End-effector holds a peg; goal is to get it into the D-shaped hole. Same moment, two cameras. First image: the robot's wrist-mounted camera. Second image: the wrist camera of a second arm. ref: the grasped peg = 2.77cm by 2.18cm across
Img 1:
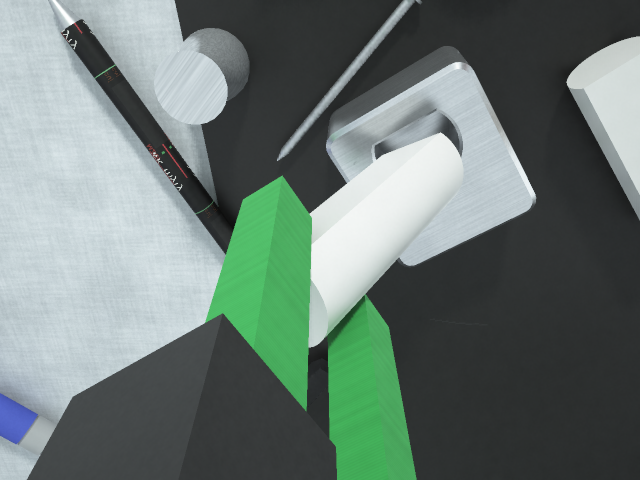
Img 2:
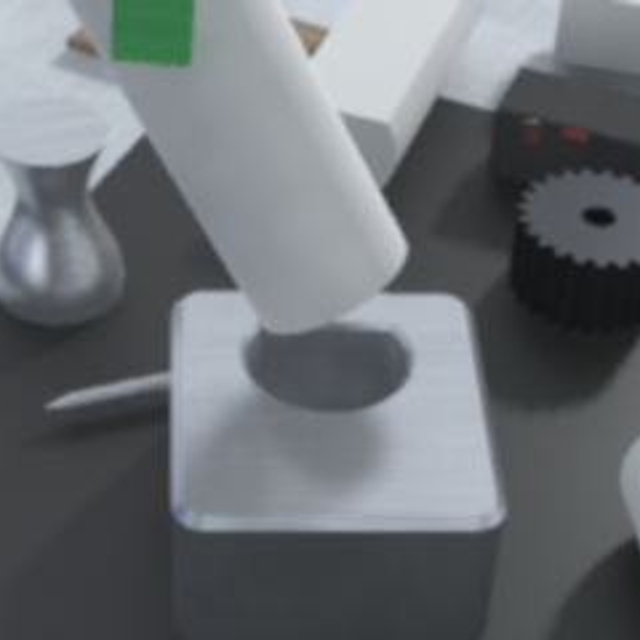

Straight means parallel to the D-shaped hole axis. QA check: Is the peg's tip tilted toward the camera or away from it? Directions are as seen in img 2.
The tip is tilted 9° toward the camera.
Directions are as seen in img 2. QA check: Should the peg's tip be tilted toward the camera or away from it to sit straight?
The tip should be tilted 9° away from the camera.
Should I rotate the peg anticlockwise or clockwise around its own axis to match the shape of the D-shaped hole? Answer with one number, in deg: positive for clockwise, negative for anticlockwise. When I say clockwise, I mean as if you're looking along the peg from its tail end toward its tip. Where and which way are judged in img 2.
0
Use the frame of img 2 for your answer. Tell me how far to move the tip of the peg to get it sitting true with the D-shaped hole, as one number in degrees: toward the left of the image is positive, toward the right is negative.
30°
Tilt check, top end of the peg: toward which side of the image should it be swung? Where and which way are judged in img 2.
Right
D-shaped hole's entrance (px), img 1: (416, 149)
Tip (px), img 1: (421, 166)
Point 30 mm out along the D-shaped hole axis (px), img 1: (426, 185)
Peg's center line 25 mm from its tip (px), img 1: (382, 202)
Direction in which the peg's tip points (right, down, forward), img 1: [0.56, -0.49, 0.67]
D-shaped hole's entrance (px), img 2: (327, 354)
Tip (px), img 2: (332, 281)
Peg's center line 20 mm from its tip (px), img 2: (275, 180)
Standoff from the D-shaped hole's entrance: 15.5 mm
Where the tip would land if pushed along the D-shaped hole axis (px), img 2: (327, 354)
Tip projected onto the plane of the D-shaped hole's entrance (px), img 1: (416, 149)
